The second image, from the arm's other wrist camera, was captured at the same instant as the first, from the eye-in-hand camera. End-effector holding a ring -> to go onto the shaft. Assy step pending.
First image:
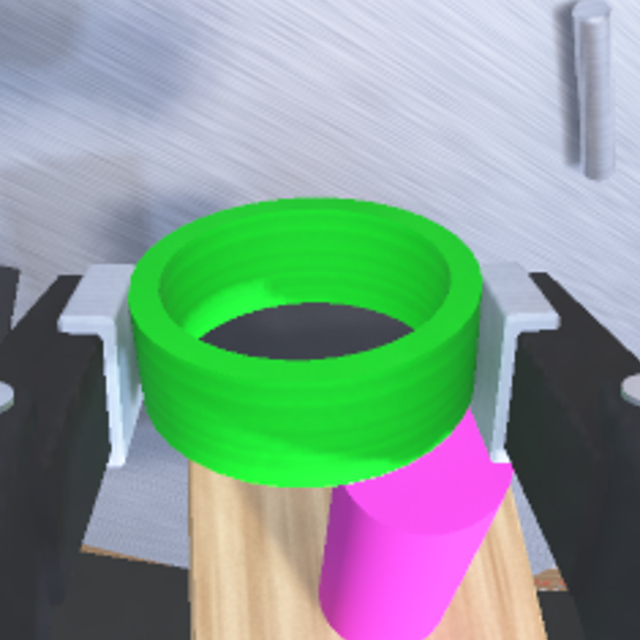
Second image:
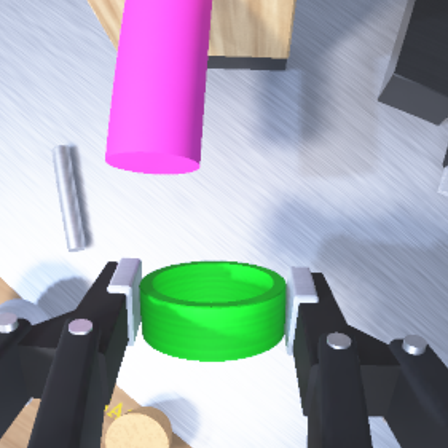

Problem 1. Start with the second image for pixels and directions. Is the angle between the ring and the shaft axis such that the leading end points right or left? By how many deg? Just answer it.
Left, 4 degrees

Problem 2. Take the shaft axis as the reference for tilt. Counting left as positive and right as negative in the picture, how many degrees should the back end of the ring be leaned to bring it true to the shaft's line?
4°

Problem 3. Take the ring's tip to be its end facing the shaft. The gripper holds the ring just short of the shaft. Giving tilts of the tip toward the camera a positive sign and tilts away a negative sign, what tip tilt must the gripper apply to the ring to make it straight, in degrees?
-19°

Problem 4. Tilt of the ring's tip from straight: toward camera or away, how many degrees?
Toward, 19°

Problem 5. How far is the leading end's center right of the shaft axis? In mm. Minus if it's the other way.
17

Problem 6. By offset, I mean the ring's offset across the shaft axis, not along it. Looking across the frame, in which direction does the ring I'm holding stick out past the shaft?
To the right.

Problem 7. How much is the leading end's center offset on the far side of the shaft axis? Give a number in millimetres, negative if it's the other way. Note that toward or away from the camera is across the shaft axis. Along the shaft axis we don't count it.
-7

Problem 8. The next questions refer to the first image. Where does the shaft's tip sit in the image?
(426, 454)

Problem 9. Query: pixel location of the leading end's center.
(308, 375)

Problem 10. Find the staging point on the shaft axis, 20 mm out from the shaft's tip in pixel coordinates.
(449, 374)

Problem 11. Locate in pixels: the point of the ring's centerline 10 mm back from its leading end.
(305, 295)

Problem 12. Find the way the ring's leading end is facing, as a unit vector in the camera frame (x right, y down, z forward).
[0.06, 0.94, 0.34]

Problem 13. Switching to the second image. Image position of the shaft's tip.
(152, 164)

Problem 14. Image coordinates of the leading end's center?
(212, 280)

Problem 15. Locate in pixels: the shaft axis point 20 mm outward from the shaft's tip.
(146, 242)

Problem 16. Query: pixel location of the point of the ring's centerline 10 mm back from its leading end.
(213, 319)

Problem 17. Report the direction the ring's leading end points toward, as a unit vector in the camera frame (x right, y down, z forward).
[0.01, -0.96, -0.27]

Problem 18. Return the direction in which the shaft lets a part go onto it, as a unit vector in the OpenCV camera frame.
[0.05, -1.00, 0.07]

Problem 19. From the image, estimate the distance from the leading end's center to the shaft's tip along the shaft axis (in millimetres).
29 mm

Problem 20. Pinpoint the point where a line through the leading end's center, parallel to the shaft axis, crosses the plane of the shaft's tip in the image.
(219, 162)

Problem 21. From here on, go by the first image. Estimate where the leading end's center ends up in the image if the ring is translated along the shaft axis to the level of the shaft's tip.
(301, 493)

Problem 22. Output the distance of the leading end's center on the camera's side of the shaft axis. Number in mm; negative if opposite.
9

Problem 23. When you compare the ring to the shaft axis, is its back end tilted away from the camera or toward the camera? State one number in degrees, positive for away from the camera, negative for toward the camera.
18

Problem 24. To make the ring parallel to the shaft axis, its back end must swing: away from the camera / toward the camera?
Toward
